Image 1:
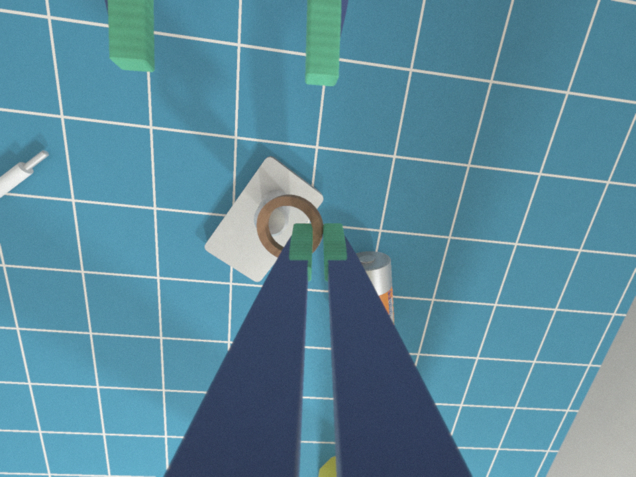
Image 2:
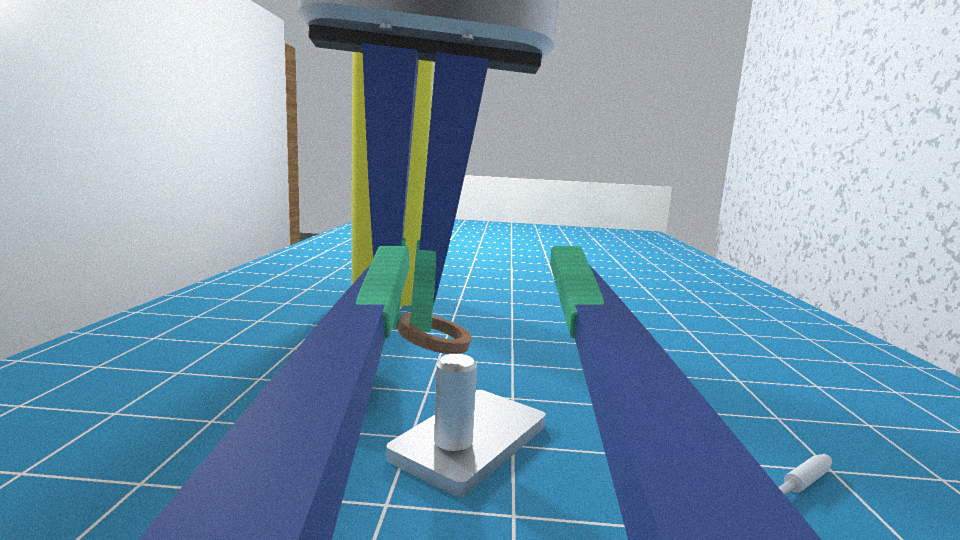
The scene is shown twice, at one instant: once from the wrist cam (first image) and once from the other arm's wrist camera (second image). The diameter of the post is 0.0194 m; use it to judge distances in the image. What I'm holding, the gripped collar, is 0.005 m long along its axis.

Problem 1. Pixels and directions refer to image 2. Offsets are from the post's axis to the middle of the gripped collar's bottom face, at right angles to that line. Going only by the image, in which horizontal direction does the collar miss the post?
Leftward
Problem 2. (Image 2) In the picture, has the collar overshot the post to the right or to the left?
It has overshot to the left.
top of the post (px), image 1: (270, 221)
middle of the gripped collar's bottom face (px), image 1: (291, 226)
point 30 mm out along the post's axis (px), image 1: (265, 239)
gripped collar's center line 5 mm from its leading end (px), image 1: (288, 229)
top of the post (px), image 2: (457, 360)
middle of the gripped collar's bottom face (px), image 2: (433, 337)
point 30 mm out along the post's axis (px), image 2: (459, 299)
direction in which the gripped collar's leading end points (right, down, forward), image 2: [-0.31, 0.94, 0.18]
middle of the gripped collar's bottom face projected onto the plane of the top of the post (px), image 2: (432, 359)
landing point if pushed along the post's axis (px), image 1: (291, 220)
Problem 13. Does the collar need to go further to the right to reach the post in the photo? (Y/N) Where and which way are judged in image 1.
N
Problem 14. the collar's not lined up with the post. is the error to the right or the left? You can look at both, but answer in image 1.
to the right
